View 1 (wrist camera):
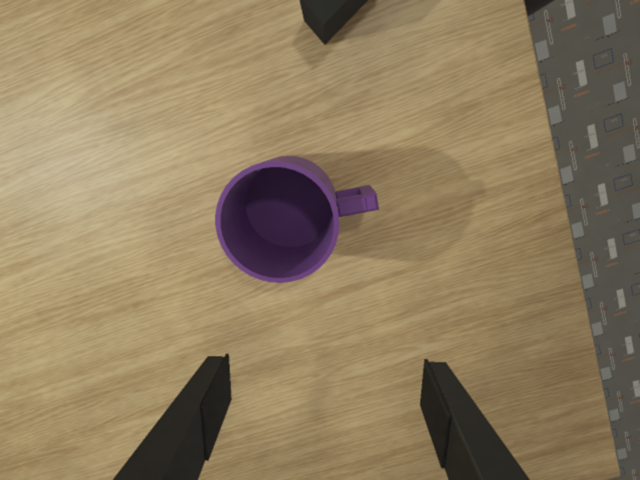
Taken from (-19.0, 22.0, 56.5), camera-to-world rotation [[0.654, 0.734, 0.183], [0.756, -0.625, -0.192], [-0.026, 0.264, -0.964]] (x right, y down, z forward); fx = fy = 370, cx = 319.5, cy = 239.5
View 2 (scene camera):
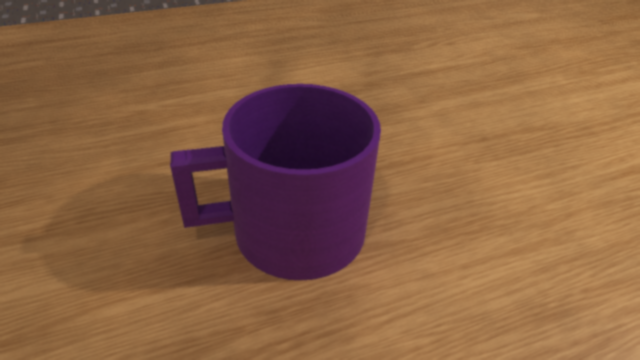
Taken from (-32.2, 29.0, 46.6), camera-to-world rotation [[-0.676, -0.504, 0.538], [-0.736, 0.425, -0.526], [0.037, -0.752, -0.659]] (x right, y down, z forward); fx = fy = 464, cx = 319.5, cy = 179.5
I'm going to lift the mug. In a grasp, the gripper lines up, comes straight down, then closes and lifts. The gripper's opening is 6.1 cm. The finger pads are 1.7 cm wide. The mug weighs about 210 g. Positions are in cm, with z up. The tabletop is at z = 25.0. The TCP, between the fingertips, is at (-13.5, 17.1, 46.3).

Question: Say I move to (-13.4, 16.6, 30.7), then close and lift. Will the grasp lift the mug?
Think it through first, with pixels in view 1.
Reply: Open fingertips: (282, 249) and (366, 250)
Their height above the table: 5.7 cm
Way in: clear.
The fingers overlap it by 2.2 cm from their tips.
Width at the pads: 1.5 cm
Once gripped, the pads press on it head-on.
Weight: about 210 g
Center of mass: (292, 210), 3.5 cm horizontally from the middle of where it's gripped
The pads can hold that.
Answer: Yes

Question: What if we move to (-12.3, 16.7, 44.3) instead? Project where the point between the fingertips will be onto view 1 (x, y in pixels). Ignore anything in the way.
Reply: (341, 373)

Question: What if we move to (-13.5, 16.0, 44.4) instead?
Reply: (304, 363)

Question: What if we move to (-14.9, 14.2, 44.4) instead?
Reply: (243, 365)

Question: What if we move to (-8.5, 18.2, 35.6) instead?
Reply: (395, 314)

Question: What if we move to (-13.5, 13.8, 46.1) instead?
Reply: (252, 429)

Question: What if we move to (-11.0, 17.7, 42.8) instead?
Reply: (376, 357)

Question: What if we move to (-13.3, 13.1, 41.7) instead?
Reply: (263, 367)

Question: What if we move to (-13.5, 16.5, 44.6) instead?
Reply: (315, 358)
